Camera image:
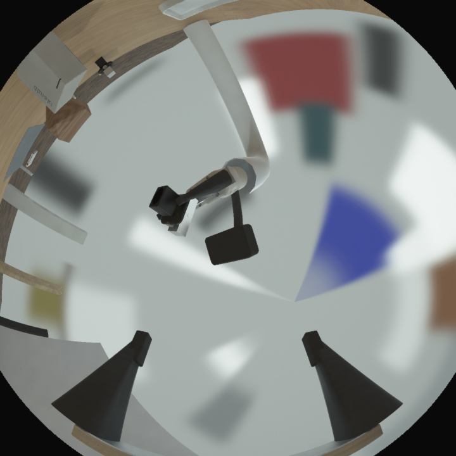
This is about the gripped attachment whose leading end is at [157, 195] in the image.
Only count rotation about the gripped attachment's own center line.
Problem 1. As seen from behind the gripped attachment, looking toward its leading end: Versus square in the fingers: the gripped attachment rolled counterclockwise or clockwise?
Counterclockwise
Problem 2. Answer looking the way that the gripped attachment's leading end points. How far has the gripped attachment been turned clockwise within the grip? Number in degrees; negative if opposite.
-15
